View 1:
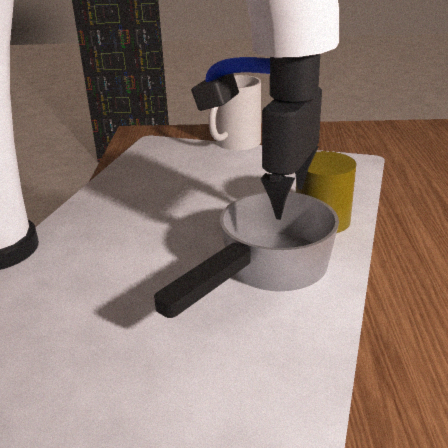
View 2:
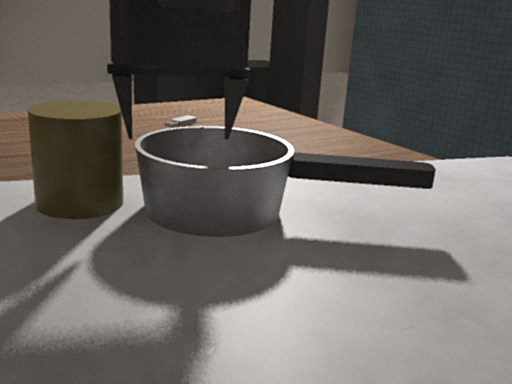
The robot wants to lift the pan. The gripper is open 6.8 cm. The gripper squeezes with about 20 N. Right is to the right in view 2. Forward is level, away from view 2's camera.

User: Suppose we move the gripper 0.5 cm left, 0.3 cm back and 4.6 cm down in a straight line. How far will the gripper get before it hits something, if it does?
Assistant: About 0.7 cm
